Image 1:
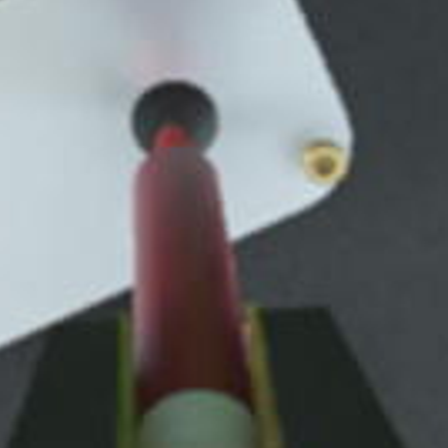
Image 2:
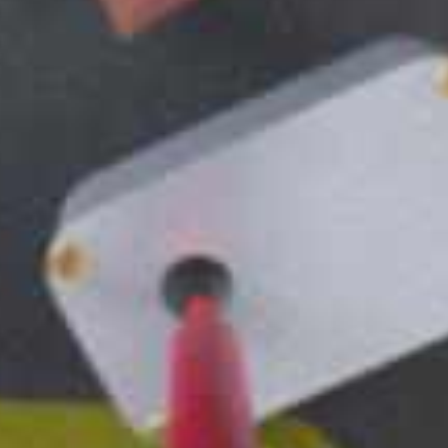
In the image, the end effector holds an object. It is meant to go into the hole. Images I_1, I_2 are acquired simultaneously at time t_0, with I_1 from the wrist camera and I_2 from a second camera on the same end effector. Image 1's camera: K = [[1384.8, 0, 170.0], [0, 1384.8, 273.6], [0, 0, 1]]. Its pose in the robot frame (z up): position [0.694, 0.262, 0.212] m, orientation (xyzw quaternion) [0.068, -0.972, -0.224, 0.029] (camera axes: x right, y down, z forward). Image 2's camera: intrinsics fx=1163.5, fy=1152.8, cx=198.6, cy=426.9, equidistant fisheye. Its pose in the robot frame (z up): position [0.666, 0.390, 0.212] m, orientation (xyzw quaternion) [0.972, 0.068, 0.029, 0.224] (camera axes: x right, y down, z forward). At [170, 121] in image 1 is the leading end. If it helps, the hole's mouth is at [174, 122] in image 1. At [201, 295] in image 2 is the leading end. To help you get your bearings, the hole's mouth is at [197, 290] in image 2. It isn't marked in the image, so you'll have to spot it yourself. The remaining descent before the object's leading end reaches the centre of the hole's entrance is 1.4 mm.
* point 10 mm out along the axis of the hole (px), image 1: [177, 147]
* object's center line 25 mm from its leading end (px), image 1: [176, 190]
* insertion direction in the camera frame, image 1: [-0.03, -0.44, 0.90]
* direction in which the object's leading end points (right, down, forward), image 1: [-0.03, -0.44, 0.90]
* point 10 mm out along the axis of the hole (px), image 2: [198, 310]
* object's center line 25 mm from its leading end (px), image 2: [205, 352]
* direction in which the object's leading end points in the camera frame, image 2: [-0.02, -0.44, 0.90]
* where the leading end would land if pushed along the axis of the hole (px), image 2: [200, 293]
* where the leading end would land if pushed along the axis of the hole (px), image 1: [170, 118]
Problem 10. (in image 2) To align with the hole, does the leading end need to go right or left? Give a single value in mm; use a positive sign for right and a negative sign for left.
-0.5
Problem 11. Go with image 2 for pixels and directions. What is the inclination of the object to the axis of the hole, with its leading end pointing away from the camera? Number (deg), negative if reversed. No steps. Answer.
0
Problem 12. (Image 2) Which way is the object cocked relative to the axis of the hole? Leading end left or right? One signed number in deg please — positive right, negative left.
0
